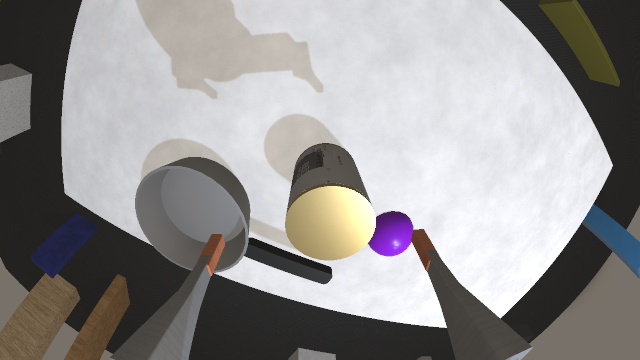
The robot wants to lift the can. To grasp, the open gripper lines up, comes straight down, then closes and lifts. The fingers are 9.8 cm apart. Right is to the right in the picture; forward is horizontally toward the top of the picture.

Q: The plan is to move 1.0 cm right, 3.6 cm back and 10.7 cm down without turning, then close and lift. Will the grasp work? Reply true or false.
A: true
